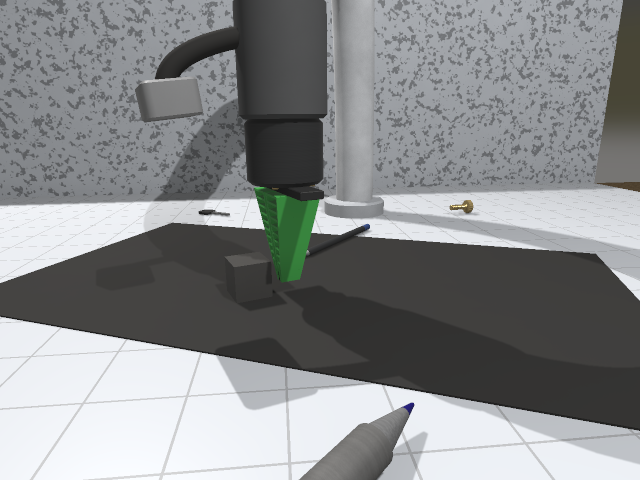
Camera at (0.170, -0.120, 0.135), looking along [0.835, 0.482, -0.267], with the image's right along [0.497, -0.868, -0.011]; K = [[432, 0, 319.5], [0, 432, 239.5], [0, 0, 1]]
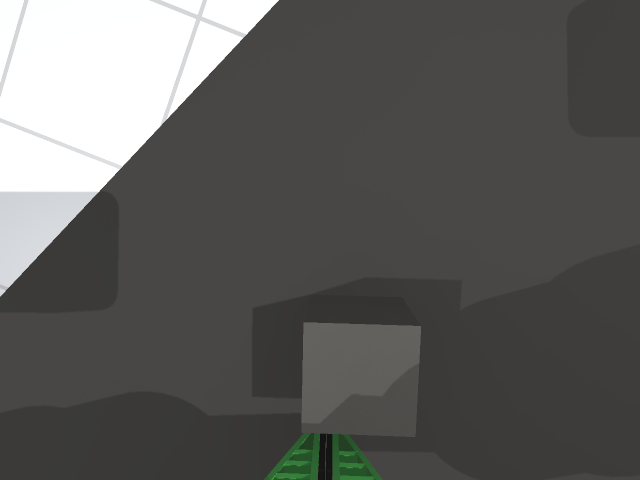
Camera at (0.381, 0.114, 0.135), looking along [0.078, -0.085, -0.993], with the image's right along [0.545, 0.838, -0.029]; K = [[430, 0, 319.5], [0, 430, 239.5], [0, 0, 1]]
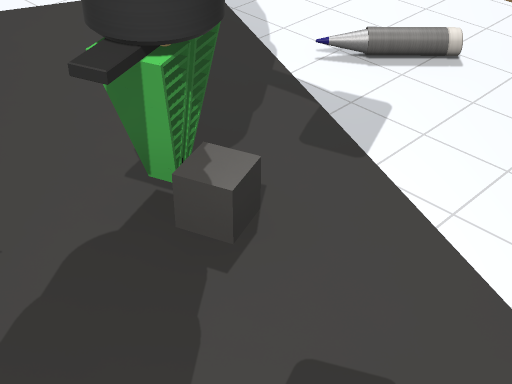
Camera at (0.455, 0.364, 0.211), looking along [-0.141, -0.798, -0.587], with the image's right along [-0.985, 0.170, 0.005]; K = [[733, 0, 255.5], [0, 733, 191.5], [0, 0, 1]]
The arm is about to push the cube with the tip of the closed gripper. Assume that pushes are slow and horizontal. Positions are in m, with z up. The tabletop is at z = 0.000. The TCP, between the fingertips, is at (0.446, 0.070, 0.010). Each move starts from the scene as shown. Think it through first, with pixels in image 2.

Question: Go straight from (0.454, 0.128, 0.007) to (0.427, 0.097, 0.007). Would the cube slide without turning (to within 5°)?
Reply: Center of mass: (356, 358)
Path: (499, 368) to (366, 349)
The line of the push goes through the center of mass.
That leaves almost no lever to turn it.
Answer: Yes.

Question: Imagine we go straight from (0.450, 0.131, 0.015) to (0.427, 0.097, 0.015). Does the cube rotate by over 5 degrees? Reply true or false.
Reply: Center of mass: (356, 358)
Path: (511, 363) to (369, 358)
The line of the push goes through the center of mass.
That leaves almost no lever to turn it.
Answer: false

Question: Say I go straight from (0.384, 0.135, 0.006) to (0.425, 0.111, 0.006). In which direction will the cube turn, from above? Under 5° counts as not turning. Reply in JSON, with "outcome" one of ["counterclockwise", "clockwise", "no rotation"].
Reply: Center of mass: (356, 358)
Path: (396, 161) to (401, 319)
Looking along the push, its line passes 0.014 m left of the center of mass.
Pushing on the left turns it clockwise.
Answer: {"outcome": "clockwise"}
